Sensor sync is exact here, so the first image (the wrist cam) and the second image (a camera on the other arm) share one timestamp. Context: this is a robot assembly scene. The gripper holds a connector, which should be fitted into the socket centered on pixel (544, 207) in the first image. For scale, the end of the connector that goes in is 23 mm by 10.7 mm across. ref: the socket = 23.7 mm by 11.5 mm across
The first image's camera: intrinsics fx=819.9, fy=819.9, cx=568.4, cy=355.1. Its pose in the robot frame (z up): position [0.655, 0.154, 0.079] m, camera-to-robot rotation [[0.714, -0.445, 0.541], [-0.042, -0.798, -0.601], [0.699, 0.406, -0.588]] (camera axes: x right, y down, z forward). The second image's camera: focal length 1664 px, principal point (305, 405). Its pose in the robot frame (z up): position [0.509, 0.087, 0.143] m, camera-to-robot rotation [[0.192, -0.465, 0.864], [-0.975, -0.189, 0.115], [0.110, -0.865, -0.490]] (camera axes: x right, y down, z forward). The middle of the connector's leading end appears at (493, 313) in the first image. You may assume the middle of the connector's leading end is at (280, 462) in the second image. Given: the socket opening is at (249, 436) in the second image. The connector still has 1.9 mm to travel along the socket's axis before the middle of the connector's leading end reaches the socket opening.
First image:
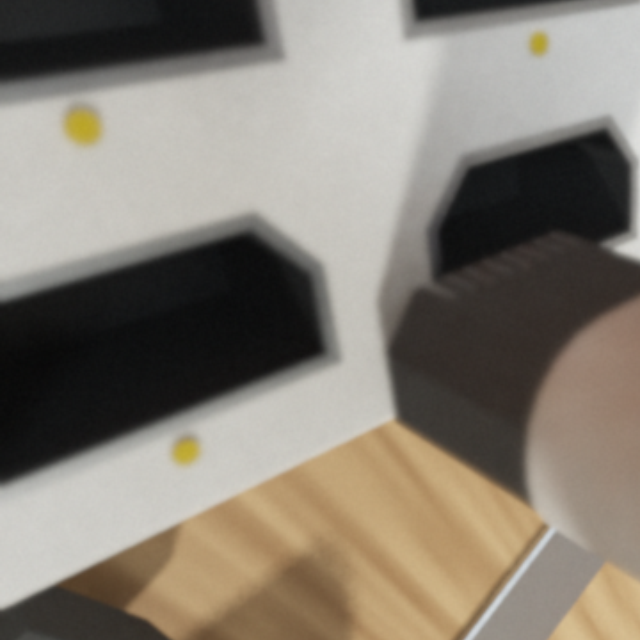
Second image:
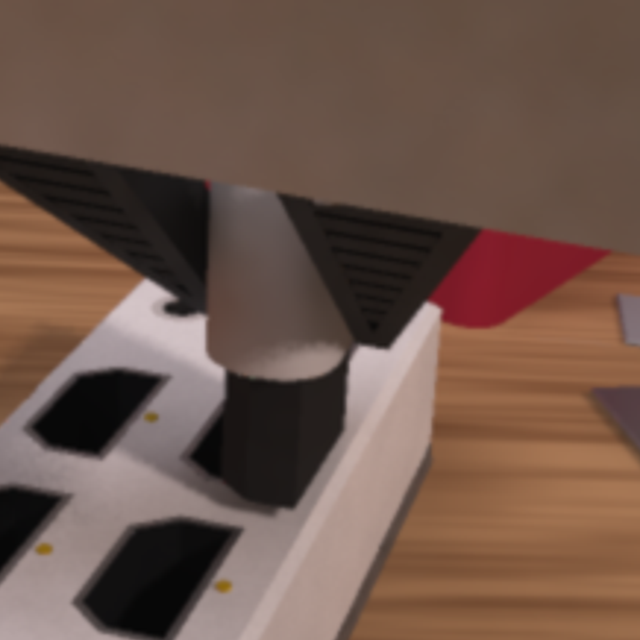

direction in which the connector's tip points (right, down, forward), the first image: [-0.73, -0.33, 0.60]
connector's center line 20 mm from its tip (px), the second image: (288, 319)
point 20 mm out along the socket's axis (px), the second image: (252, 301)
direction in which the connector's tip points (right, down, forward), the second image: [-0.05, 0.90, 0.44]
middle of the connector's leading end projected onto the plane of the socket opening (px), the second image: (280, 474)
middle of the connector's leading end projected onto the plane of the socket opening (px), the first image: (479, 307)

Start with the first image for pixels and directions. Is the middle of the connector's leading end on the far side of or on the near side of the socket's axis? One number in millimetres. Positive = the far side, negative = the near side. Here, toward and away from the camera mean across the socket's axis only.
-3.0

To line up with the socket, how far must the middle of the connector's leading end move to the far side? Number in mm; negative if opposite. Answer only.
3.0

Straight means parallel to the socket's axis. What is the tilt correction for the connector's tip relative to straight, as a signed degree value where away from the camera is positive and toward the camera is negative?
+2°

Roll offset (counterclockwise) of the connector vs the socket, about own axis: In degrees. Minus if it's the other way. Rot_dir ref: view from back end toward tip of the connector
0
